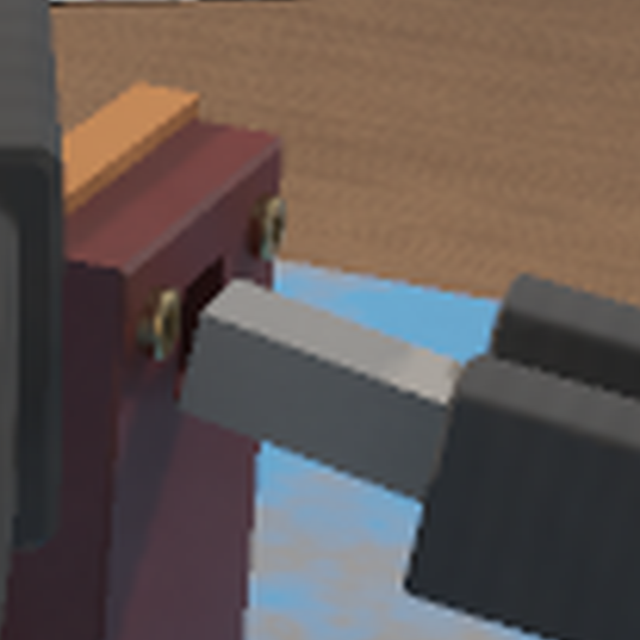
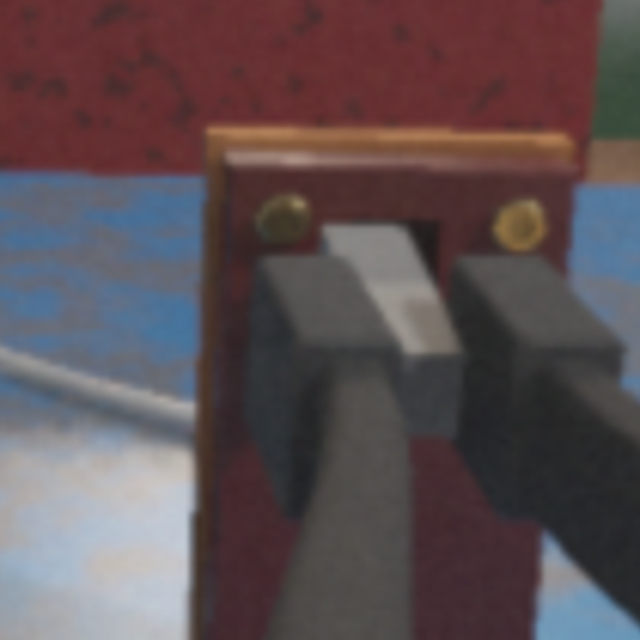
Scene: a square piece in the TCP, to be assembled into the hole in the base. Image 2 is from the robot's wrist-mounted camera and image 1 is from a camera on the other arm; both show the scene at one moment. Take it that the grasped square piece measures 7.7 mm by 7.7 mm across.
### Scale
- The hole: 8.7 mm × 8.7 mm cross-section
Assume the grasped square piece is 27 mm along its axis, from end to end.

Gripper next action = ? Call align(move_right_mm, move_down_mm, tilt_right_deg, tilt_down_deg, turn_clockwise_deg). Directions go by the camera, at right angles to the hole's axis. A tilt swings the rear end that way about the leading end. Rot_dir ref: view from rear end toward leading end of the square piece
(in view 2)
align(3.5, 0.5, -1, -10, 0)
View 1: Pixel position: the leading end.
(207, 342)
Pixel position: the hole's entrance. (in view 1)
(200, 328)
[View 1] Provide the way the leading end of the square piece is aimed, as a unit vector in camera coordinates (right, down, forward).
[-0.90, -0.31, 0.31]
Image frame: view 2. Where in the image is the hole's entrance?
(392, 264)
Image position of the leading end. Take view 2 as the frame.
(359, 262)
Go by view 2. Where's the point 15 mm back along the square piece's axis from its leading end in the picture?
(386, 329)
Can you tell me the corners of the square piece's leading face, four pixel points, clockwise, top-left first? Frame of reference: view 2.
(322, 225), (403, 227), (395, 299), (316, 297)
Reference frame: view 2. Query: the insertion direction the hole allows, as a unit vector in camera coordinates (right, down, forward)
[0.08, -0.21, 0.97]
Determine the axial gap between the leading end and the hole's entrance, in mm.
1.8
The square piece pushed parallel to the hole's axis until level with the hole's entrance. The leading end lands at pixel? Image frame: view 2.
(356, 258)
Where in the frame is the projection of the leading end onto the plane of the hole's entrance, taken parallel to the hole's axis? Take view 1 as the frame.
(183, 337)
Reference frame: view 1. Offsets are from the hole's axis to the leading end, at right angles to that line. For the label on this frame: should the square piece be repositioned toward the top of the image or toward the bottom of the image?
Top
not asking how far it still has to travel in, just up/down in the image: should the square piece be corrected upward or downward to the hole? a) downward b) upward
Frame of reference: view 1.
b
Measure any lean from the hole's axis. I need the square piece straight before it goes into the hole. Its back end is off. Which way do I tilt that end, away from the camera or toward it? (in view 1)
Toward the camera.
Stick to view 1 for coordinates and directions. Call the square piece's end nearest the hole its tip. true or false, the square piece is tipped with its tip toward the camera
true
